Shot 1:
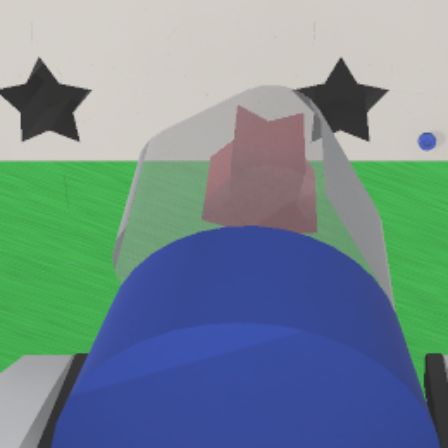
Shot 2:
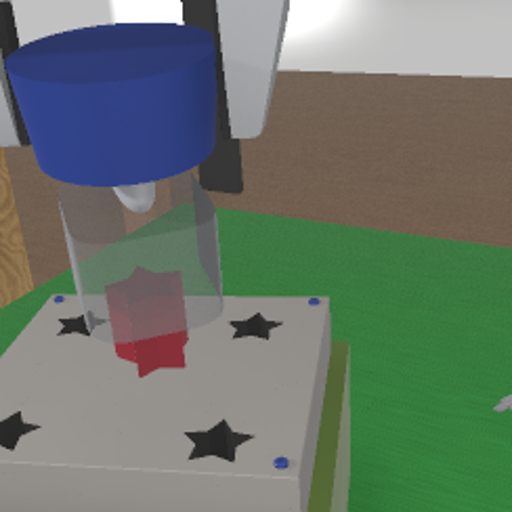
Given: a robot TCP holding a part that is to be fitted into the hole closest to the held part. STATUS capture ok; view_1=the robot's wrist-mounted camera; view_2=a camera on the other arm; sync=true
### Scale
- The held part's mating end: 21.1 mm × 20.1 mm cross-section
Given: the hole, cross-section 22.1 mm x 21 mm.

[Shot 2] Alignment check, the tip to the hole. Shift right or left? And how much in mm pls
Right, 14.3 mm
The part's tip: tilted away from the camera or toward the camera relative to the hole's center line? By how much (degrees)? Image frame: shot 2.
Away, 5 degrees
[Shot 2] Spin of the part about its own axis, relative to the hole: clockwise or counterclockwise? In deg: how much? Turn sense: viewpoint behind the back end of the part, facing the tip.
Counterclockwise, 27 degrees
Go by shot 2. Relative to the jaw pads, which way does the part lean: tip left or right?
Left
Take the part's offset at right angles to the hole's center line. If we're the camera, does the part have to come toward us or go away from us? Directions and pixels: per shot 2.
toward us
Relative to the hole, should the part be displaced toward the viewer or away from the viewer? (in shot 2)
Toward the viewer
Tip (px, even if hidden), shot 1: (265, 146)
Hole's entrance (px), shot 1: (340, 104)
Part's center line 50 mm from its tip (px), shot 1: (257, 302)
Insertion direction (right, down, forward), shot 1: [0.00, -0.43, 0.90]
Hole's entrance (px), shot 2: (217, 441)
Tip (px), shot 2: (155, 356)
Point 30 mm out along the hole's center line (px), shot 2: (207, 353)
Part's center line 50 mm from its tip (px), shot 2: (132, 192)
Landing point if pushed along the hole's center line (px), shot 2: (167, 435)
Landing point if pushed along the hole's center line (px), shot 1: (272, 97)
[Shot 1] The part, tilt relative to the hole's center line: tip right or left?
Left
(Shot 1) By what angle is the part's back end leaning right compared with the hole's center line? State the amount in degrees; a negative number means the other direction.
2
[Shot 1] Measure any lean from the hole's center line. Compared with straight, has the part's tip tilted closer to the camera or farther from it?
Closer to the camera.
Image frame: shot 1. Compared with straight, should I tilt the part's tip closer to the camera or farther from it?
Farther from the camera.
